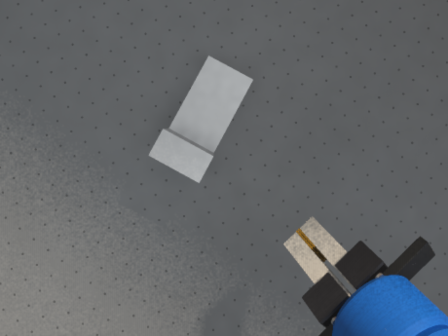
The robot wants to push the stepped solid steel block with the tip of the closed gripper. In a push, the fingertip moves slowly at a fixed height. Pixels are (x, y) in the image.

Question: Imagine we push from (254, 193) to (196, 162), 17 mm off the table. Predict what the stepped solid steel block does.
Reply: It slides, and turns clockwise by about 20° (seen from above).
